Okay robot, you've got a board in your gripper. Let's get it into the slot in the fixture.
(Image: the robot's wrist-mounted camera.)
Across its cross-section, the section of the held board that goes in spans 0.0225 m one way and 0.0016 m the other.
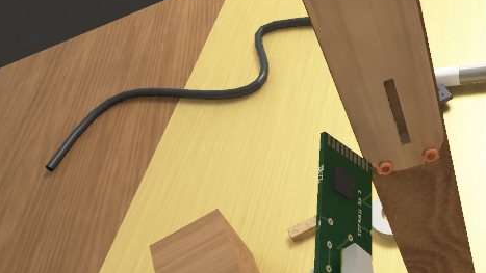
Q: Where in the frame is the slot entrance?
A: [397, 113]
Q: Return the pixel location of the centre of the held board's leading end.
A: [347, 148]
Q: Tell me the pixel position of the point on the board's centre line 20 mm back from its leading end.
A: [346, 207]
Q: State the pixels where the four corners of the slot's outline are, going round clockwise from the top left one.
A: [382, 81], [393, 78], [411, 142], [401, 145]
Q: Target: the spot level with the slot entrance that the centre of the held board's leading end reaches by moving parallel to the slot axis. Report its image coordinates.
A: [347, 144]
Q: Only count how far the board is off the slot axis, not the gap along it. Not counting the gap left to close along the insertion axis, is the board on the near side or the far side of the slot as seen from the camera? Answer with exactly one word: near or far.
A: far
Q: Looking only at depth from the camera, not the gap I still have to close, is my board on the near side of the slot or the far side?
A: It's on the far side.
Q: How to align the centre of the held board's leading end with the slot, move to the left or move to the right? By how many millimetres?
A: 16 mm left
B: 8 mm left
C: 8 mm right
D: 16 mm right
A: D
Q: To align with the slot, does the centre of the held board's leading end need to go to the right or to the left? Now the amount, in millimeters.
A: 16 mm right
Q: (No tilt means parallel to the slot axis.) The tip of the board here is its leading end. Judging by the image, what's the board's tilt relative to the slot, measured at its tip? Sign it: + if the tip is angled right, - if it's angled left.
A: 8°
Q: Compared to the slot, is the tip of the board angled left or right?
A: Right.
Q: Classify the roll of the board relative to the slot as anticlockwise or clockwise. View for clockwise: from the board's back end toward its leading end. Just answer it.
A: Anticlockwise
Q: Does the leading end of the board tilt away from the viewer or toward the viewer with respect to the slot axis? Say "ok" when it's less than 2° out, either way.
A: Toward
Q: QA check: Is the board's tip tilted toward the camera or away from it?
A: The tip is tilted 15° toward the camera.
